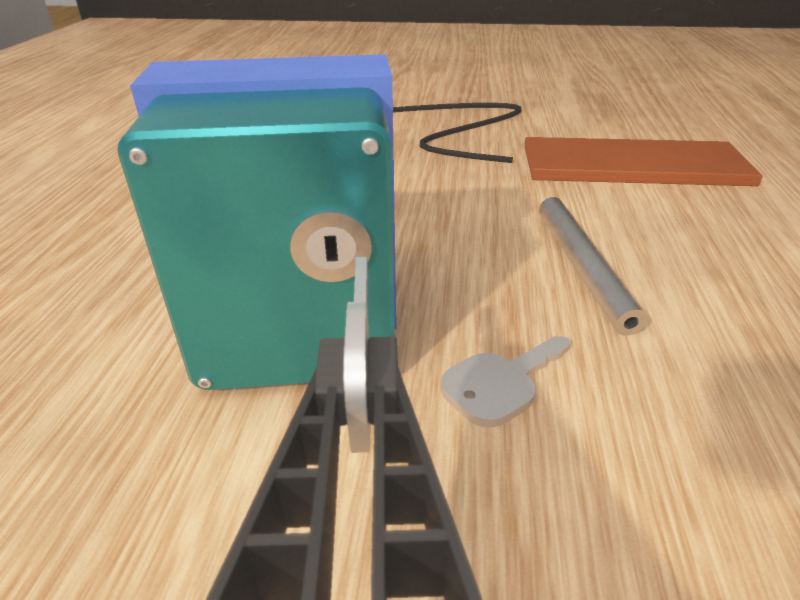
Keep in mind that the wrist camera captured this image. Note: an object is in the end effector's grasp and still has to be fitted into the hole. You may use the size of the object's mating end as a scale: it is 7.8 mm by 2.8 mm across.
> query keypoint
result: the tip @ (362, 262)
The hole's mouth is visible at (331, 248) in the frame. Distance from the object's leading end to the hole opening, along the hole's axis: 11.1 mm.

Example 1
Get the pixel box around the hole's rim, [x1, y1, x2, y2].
[323, 235, 338, 261]
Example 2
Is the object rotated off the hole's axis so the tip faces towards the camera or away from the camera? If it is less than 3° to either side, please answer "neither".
towards
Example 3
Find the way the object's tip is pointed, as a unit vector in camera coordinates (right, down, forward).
[-0.03, -0.64, 0.76]
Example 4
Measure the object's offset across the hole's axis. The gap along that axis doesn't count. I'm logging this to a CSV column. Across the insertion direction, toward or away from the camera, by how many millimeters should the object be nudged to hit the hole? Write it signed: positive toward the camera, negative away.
-2
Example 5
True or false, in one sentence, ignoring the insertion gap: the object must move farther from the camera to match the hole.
True, it must move farther from the camera.
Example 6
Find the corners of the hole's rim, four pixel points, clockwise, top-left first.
(323, 235), (336, 235), (338, 261), (326, 261)
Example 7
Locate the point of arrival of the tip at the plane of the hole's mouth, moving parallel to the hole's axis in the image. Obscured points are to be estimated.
(360, 240)
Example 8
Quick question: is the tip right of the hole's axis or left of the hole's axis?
right
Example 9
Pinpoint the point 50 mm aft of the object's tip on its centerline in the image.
(358, 413)
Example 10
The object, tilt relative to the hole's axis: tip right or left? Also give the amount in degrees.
right, 3.2°
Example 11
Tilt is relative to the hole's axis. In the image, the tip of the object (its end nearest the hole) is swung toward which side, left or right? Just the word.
right
